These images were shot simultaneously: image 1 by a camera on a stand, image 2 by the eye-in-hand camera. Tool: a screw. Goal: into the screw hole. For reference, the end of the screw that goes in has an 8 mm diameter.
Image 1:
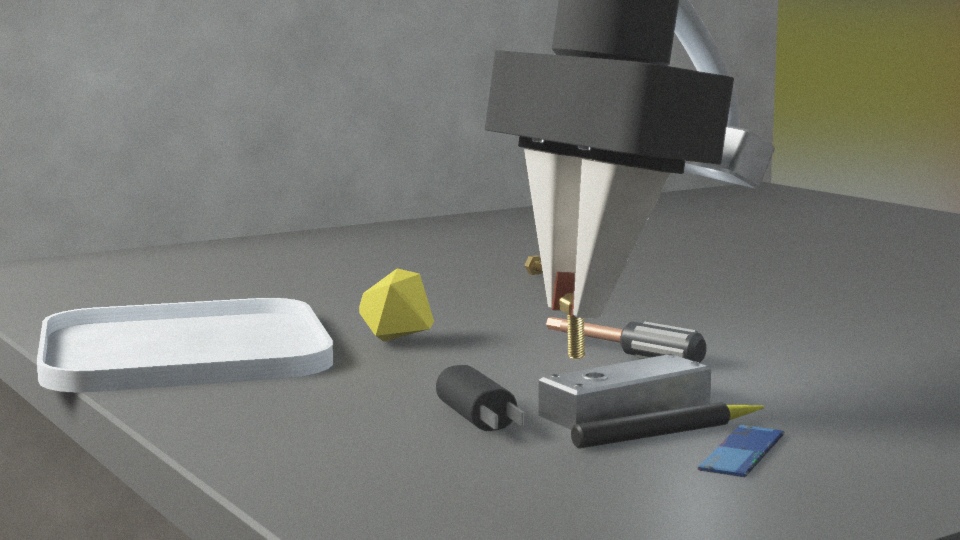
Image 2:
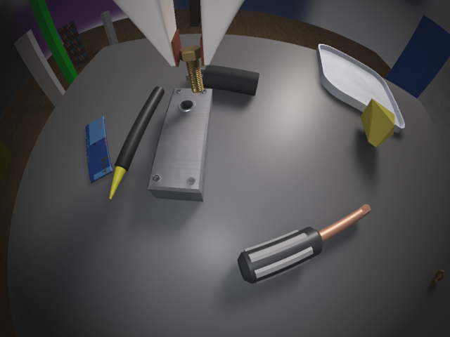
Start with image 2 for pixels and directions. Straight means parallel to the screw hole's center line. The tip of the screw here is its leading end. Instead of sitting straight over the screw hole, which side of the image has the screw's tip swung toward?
Right
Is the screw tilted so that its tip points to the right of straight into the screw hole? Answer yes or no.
yes
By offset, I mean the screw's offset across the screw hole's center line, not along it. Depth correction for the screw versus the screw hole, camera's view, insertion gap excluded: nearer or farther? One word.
nearer
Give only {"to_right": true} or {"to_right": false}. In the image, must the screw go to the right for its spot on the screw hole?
{"to_right": false}
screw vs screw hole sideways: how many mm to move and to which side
8.4 mm, left
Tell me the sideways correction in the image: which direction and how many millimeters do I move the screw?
Left, 8.4 mm
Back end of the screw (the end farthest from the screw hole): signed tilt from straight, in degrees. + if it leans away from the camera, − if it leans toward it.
9°
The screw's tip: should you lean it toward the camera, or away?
away
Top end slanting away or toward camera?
away
